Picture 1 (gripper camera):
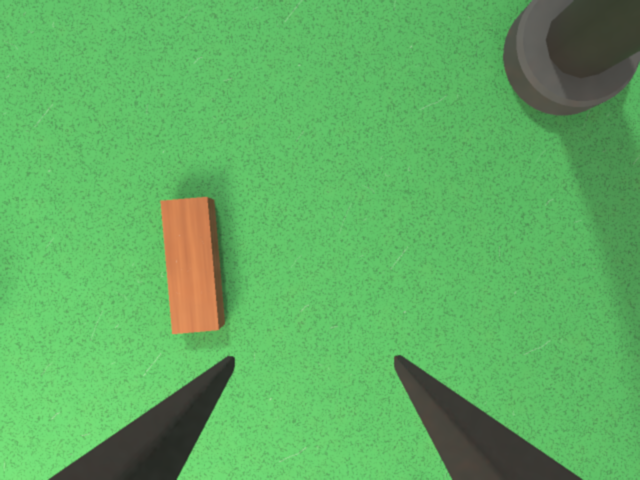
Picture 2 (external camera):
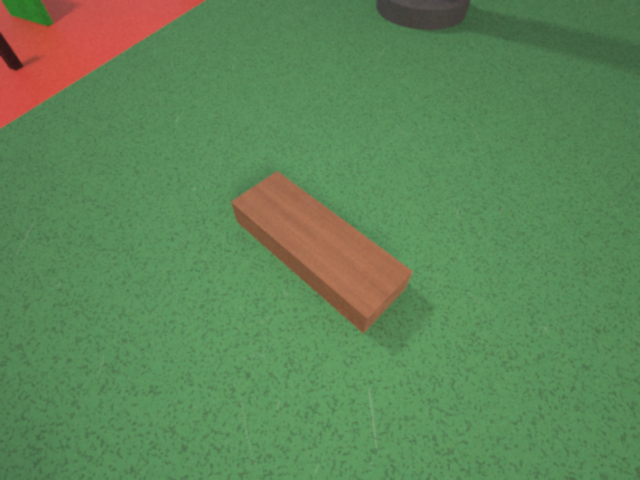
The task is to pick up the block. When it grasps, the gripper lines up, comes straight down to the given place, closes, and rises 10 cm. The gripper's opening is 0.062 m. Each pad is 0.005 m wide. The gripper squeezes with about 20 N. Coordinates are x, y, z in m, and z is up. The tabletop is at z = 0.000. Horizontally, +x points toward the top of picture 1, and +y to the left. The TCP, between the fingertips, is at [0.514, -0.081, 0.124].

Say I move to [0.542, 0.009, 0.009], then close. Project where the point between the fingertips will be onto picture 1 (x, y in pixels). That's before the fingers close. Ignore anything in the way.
[188, 266]

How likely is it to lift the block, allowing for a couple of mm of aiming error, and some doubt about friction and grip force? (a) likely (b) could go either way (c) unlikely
a
